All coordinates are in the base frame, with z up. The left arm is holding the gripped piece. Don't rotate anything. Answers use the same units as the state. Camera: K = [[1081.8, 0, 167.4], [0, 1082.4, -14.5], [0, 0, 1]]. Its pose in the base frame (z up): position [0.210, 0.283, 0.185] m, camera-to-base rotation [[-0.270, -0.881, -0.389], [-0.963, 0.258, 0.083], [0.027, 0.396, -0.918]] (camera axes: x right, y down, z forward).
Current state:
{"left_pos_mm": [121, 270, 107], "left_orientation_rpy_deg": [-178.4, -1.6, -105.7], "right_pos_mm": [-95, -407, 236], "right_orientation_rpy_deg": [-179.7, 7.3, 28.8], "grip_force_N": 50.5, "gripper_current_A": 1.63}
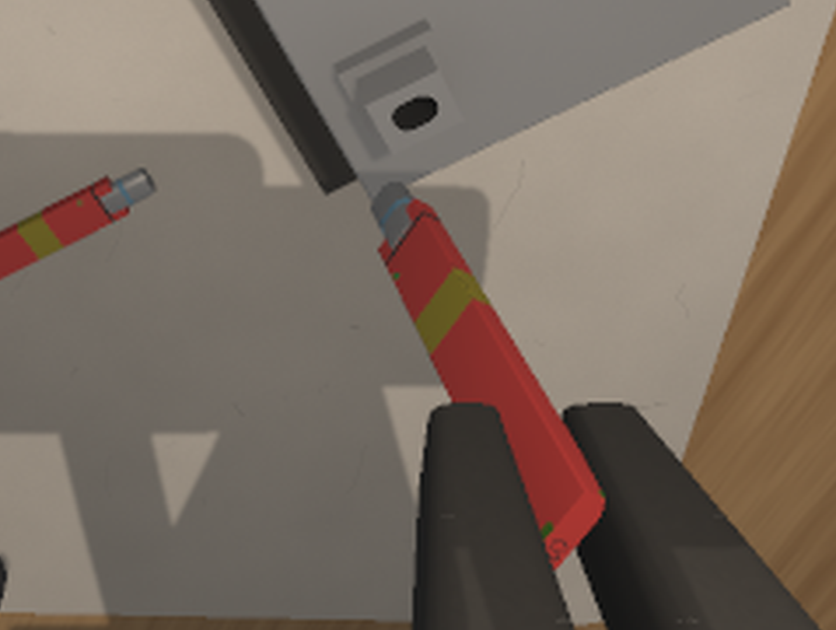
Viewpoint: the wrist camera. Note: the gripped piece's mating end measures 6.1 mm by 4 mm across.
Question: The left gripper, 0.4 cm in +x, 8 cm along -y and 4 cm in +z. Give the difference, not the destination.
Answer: [4, -80, 40]
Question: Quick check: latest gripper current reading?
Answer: 1.63 A
